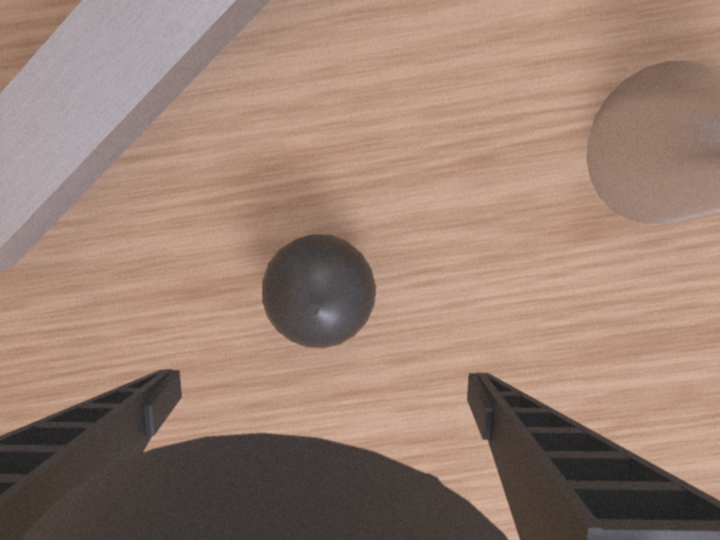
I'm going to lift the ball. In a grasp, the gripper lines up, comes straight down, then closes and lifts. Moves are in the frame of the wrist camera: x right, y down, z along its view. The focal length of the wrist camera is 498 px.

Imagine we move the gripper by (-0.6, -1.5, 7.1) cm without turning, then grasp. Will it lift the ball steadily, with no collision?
No.

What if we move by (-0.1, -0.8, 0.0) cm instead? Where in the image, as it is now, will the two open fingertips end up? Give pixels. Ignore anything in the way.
(177, 352) and (462, 355)

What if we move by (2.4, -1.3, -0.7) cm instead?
(269, 336) and (571, 339)

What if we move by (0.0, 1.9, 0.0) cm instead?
(181, 457) and (467, 460)
